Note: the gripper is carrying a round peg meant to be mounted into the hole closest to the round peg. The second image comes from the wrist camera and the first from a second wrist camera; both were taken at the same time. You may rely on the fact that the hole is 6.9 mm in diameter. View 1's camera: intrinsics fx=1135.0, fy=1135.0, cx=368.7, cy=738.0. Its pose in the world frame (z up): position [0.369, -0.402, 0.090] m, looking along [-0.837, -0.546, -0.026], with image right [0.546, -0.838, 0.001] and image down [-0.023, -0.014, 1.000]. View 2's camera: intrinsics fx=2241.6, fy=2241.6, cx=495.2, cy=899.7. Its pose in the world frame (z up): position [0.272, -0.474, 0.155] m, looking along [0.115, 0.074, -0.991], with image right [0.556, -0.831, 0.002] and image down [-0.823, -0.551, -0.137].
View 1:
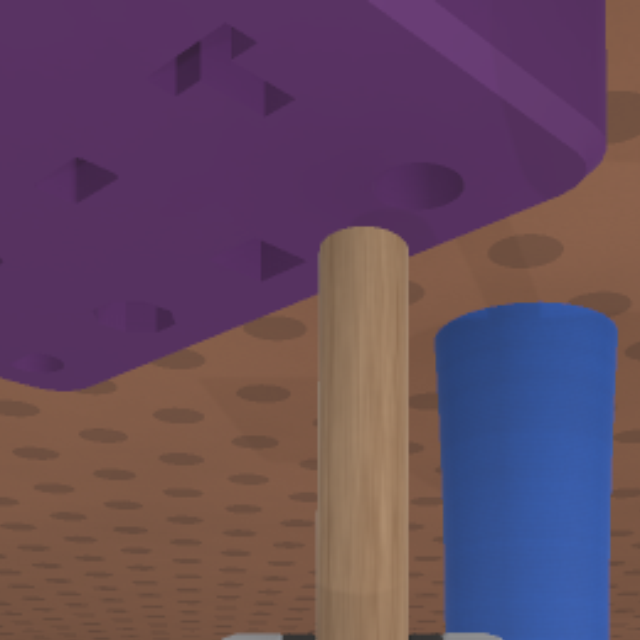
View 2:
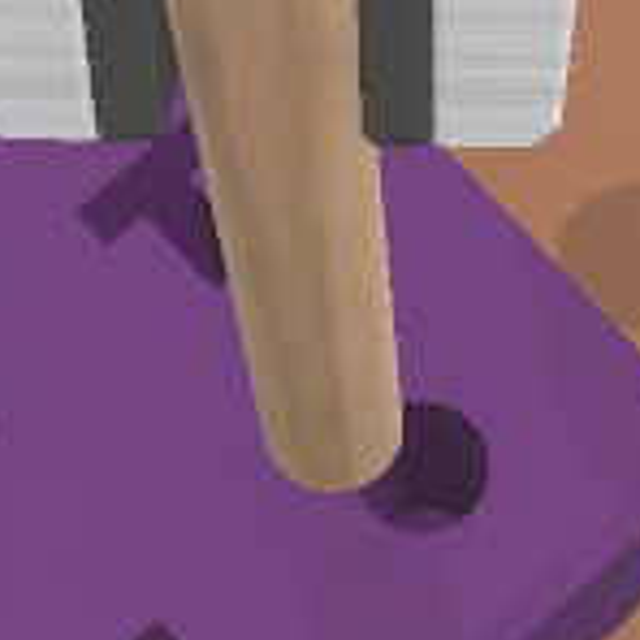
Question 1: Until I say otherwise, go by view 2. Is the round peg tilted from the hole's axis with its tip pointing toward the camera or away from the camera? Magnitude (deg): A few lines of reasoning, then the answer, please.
Tip at (333, 428)
30 mm back along its center line: (272, 46)
If it were straight, that would be at (273, 131)
The difference has a component of 86.5 px away from the camera
At about 26.88 px/mm, that's 86.5 / 26.88 = 3.2 mm
Its tail end leans asin(3.2 / 30) = 6° that way, so its tip points toward the camera
=> Toward, 6°
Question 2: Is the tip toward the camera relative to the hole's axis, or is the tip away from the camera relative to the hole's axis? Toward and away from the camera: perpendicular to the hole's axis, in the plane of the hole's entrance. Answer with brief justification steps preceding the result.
View 2: tip at (333, 428), hole at (420, 467)
View 1: tip at (363, 252), hole at (417, 187)
Let g be the gap along the axis, d the offset away from view 2's camera, and s the offset to the right in view 2
s ≈ -4.0 mm
In view 2 it looks 2.2 mm out along the axis: 0.32 g + 0.94 d + 0.05 s = 2.2
In view 1 it looks 4.3 mm out along the axis: 0.89 g - 0.46 d - 0.05 s = 4.3
Solving: g = 5.0 mm, d = 0.8 mm
=> Away
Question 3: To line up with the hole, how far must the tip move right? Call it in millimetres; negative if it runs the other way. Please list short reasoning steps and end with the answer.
Tip at (333, 428), hole at (420, 467)
Gap along the axis ≈ 5.0 mm
Pushed straight in, it lands at (340, 462)
Its miss has a component of 78.9 px left
Scale that way ≈ 19.88 px/mm
Offset = 78.9 / 19.88 = 4.0 mm
=> 4.0
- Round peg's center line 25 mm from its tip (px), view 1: (362, 577)
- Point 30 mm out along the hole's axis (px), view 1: (418, 586)
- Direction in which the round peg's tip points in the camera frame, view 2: [0.00, 0.24, 0.97]
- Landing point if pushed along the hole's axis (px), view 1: (363, 186)
